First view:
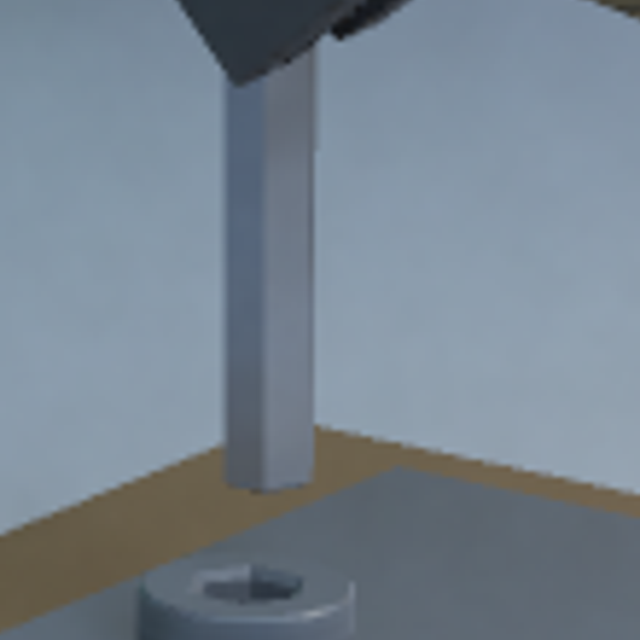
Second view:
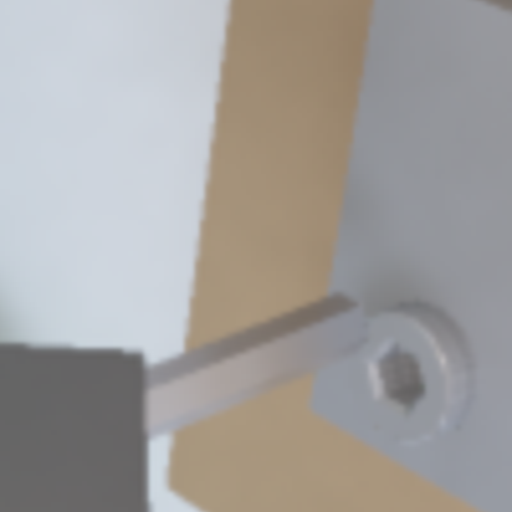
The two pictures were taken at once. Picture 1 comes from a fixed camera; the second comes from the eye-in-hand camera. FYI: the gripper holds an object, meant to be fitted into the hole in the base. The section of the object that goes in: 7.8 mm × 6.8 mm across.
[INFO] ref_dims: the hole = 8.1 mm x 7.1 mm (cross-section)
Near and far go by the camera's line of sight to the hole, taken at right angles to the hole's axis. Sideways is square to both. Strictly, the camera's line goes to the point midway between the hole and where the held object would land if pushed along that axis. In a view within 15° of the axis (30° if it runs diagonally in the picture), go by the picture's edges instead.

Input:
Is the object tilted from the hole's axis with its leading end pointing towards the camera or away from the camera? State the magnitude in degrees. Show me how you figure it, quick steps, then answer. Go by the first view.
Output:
If it were straight, the object would be seen about 72° from end-on
It's seen about 70° from end-on
Its tail end leans 72 - 70 = 2° towards the camera, so its leading end points away from the camera
Answer: 2° away
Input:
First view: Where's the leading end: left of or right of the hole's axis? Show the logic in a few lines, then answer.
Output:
Leading end at (268, 478), hole at (246, 584)
Gap along the axis ≈ 6.2 mm
Pushed straight in, it lands at (265, 551)
Its miss has a component of 17.6 px right
Scale that way ≈ 12.83 px/mm
Offset = 17.6 / 12.83 = 1.4 mm
Answer: right
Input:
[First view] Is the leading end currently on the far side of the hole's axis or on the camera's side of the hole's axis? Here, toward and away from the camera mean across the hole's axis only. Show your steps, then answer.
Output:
The first view: leading end at (268, 478), hole at (246, 584)
The second view: leading end at (349, 322), hole at (396, 378)
Let g be the gap along the axis, d the offset away from the first view's camera, and s the offset to the right in the first view
s ≈ 1.4 mm
In the first view it looks 8.6 mm out along the axis: 0.95 g + 0.32 d = 8.6
In the second view it looks -8.4 mm across the axis (down is positive): -0.99 d + 0.12 s = -8.4
Solving: g = 6.1 mm, d = 8.7 mm
Answer: far side
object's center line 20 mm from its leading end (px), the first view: (269, 244)
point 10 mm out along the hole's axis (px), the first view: (251, 466)
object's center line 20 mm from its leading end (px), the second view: (227, 372)
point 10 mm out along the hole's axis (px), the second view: (340, 400)
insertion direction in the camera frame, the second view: [0.76, -0.09, 0.65]
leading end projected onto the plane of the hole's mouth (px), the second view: (384, 309)
